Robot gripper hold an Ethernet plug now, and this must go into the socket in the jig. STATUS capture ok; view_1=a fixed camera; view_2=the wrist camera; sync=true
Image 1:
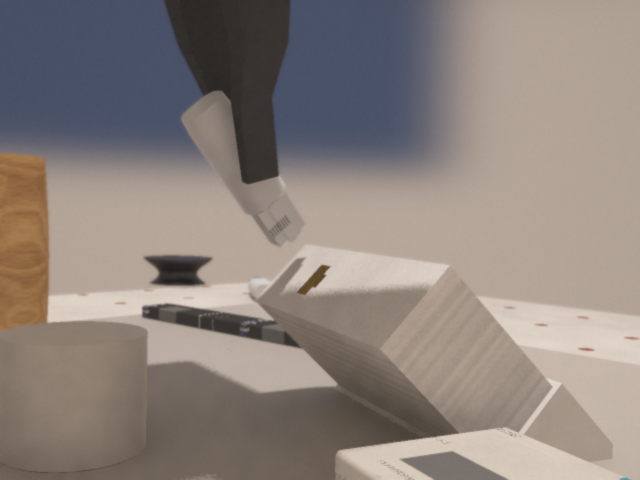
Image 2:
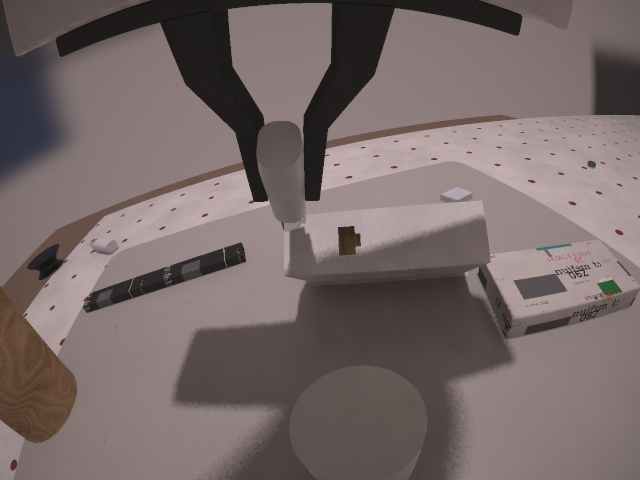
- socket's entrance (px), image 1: (313, 279)
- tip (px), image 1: (288, 233)
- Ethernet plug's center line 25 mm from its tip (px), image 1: (249, 175)
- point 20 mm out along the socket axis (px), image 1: (269, 233)
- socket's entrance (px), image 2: (346, 240)
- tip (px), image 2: (292, 217)
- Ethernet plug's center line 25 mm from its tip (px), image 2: (287, 190)
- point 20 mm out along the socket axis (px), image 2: (338, 229)
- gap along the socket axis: 9 mm
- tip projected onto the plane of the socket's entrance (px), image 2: (299, 223)
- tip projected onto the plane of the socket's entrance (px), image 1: (306, 253)
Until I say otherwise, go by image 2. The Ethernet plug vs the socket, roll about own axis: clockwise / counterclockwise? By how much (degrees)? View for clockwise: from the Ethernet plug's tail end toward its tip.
0°
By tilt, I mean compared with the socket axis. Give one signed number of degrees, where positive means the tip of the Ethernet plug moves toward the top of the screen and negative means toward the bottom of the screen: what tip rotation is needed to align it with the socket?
5
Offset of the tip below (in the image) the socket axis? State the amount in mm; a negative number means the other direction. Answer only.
-8
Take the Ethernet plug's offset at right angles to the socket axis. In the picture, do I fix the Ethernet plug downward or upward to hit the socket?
Fix it downward in the picture.
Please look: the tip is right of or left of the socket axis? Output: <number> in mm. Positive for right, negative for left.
-20
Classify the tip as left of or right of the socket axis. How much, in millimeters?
left, 20 mm
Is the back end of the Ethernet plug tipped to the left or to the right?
right
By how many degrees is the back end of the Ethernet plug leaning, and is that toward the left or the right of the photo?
15°, toward the right.
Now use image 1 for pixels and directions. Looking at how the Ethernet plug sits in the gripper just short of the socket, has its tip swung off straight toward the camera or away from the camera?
Its tip has swung 13° away from the camera.
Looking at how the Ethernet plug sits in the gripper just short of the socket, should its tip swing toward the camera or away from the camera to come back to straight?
Its tip should swing 13° toward the camera.
